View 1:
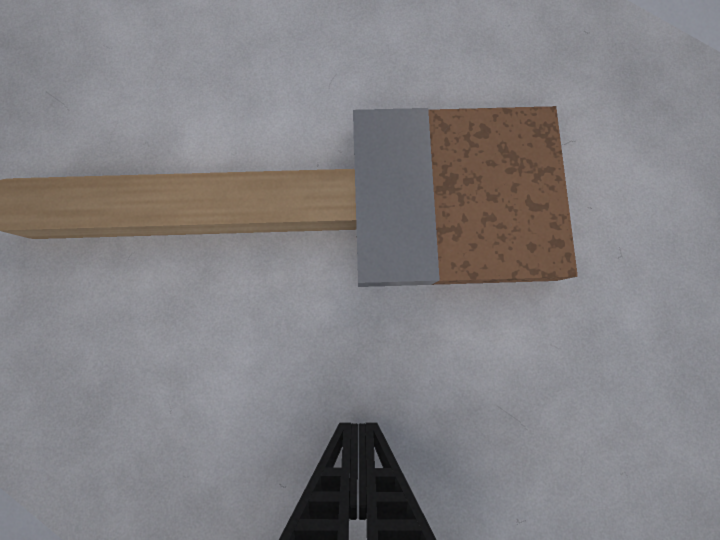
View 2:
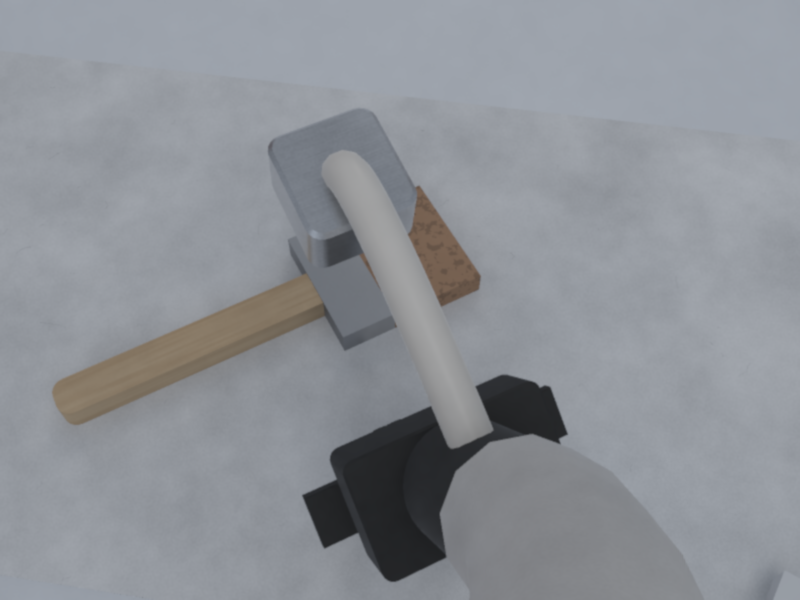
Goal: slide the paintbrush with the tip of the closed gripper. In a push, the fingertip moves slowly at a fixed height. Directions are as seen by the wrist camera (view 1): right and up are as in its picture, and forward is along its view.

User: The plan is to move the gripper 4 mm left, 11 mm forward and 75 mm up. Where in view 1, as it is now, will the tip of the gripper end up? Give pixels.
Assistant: [348, 202]

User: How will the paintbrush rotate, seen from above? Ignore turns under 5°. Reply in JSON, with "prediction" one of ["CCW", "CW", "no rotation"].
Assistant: {"prediction": "no rotation"}

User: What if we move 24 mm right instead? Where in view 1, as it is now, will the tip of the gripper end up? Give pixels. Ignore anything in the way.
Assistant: [434, 429]
